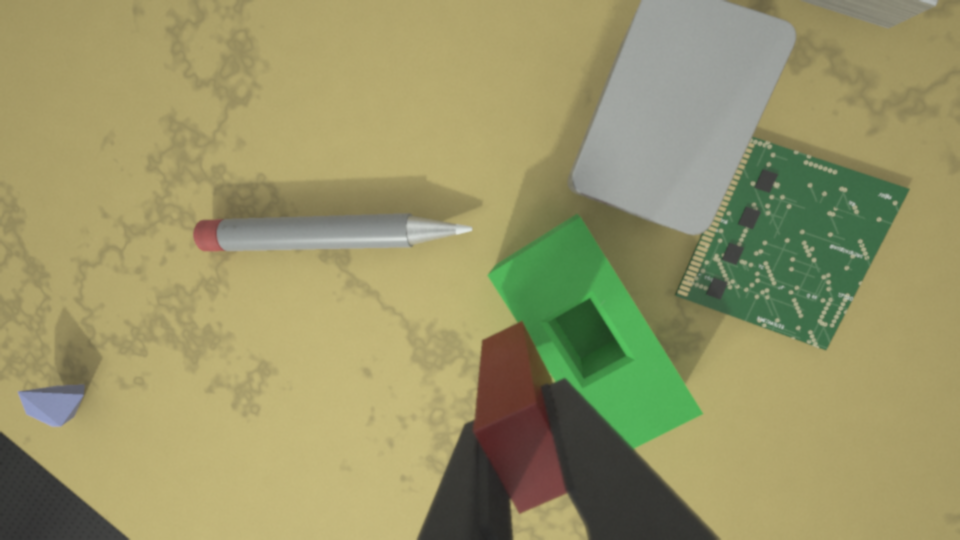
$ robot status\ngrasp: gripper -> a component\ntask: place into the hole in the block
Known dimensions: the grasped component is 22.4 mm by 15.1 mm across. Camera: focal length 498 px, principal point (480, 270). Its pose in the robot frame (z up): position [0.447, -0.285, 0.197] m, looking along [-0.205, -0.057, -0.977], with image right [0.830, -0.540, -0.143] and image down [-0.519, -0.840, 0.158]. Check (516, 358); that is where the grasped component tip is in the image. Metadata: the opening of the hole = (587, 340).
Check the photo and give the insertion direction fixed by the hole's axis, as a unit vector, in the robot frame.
[0.00, 0.00, -1.00]

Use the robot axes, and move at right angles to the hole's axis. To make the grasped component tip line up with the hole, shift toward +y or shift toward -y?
-y

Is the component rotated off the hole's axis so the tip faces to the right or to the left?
left

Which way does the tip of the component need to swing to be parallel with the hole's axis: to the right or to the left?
right

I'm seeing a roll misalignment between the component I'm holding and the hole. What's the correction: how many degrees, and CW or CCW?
6° CCW

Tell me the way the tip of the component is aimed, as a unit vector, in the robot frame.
[-0.08, 0.08, -0.99]

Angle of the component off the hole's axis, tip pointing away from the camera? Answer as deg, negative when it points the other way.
-2

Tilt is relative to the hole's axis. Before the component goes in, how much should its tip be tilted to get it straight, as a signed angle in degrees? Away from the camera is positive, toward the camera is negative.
+2°

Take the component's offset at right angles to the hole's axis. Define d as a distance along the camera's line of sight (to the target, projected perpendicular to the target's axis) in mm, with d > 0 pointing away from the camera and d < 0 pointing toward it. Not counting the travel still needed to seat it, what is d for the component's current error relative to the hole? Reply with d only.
4

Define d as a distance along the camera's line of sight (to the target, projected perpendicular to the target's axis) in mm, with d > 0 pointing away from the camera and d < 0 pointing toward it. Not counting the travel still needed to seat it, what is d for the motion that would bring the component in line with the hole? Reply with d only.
-4

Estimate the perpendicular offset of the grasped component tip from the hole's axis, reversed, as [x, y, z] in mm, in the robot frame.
[22.4, -9.4, 0.0]

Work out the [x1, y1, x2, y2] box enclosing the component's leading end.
[481, 320, 551, 395]

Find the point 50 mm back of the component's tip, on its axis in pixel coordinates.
(524, 432)

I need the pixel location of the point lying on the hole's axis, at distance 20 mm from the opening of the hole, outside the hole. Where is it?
(591, 359)

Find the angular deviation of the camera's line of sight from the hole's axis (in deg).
17°

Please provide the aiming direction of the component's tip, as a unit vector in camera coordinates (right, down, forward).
[0.03, -0.18, 0.98]

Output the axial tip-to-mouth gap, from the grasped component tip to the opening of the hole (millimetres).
10 mm

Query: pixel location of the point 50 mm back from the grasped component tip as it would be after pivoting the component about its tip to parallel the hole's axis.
(502, 427)

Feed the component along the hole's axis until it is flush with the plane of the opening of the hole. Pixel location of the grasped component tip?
(518, 349)

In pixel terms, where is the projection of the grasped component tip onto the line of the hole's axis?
(589, 349)
